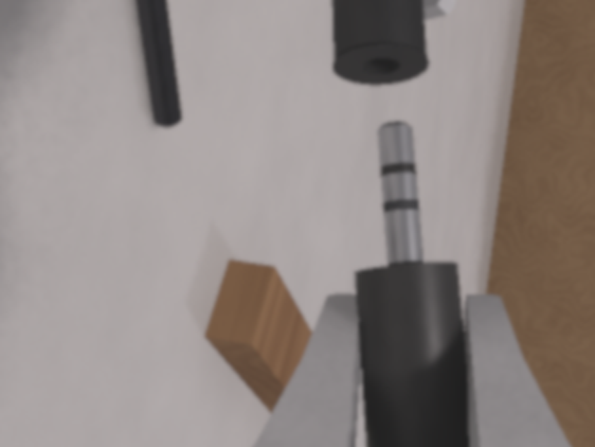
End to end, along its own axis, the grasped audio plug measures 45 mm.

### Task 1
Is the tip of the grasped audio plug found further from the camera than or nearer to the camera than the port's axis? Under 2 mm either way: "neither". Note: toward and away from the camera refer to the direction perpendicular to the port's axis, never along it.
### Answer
Further
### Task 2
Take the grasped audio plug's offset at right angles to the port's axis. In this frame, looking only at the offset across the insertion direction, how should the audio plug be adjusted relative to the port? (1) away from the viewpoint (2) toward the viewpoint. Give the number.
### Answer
2
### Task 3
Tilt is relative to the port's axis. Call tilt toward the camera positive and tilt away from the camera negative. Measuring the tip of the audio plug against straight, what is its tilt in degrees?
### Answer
+7°
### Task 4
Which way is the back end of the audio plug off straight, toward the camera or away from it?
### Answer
Away from the camera, by 7°.
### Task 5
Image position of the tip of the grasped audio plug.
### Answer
x=394, y=124
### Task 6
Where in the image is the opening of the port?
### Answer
x=380, y=65
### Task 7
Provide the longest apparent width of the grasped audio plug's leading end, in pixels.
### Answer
25 px
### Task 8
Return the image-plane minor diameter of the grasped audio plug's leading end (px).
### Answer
6 px
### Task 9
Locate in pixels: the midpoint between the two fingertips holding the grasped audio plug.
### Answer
x=413, y=310
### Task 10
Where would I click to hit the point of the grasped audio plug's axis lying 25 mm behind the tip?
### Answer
x=415, y=389
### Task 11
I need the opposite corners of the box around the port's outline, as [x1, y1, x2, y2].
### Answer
[361, 57, 400, 73]
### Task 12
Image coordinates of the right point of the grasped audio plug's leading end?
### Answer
x=406, y=123
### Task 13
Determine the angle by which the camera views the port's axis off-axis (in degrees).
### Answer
66°
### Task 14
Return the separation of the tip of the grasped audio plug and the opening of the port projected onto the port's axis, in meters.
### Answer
0.0047 m
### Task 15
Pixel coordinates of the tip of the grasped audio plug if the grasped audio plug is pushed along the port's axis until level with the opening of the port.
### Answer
x=392, y=79
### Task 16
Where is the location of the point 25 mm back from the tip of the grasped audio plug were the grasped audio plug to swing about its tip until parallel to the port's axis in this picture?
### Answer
x=409, y=389
